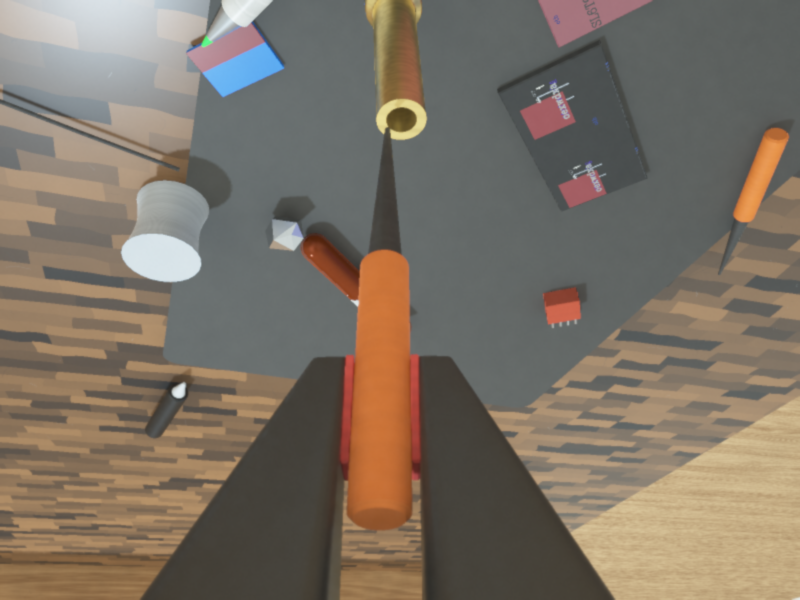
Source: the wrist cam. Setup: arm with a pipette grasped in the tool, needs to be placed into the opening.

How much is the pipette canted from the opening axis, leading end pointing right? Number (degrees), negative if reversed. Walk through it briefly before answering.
Leading end at (387,129)
50 mm back along its center line: (384,252)
If it were straight, that would be at (394,269)
The difference has a component of 8.2 px left
At about 4.32 px/mm, that's 8.2 / 4.32 = 1.9 mm
Its rear end leans asin(1.9 / 50) = 2° that way, so its leading end points right
So: 2
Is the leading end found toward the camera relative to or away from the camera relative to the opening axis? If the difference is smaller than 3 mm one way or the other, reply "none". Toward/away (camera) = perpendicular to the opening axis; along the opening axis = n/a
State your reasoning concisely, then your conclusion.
Leading end at (387,129), opening at (401,119)
Gap along the axis ≈ 6.4 mm
Pushed straight in, it lands at (386,114)
Its miss has a component of 6.1 px toward the camera
Scale that way ≈ 2.83 px/mm
Offset = 6.1 / 2.83 = 2.2 mm
So: none
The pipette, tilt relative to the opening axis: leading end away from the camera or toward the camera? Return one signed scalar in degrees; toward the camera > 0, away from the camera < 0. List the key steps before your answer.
Leading end at (387,129)
50 mm back along its center line: (384,252)
If it were straight, that would be at (394,269)
The difference has a component of 16.7 px toward the camera
At about 2.73 px/mm, that's 16.7 / 2.73 = 6.1 mm
Its rear end leans asin(6.1 / 50) = 7° that way, so its leading end points away from the camera
So: -7
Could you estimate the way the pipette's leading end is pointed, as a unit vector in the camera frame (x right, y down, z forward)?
[-0.01, -0.74, 0.67]
